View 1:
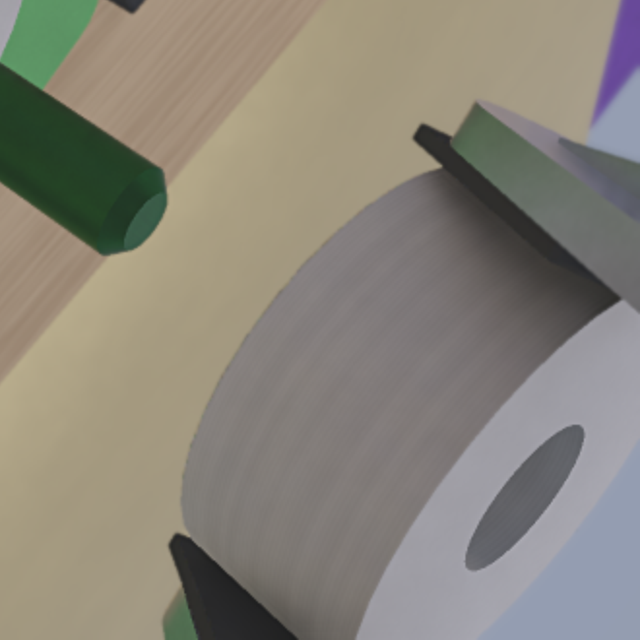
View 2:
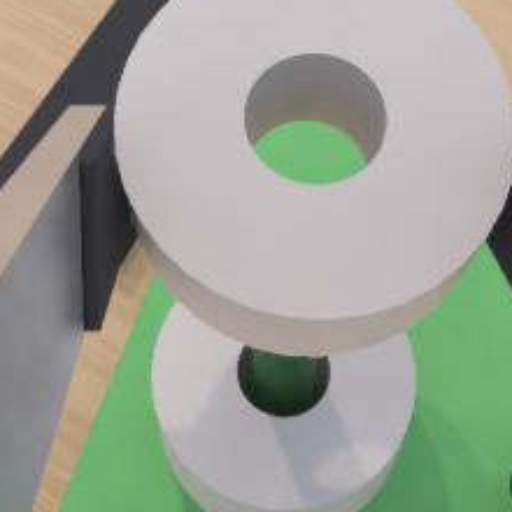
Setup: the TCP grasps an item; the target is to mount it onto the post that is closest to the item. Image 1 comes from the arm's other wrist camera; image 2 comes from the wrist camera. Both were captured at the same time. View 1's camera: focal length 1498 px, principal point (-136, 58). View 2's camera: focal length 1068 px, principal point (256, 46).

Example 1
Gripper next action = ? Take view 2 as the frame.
Swing the item's tail end 9 degrees farther from the camera, pivoting on its leading end. Move the item 3.9 mm closer to the camera. Then slide it straight on.
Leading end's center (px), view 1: (346, 363)
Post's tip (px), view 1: (146, 221)
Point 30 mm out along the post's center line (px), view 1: (390, 390)
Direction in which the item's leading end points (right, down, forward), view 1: [-0.59, -0.47, 0.66]
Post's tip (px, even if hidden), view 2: (290, 280)
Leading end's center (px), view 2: (306, 178)
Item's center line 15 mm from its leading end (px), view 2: (312, 135)
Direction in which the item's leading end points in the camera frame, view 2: [-0.01, 0.46, 0.89]
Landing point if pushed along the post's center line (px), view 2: (299, 257)
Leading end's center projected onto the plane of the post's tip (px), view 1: (155, 231)
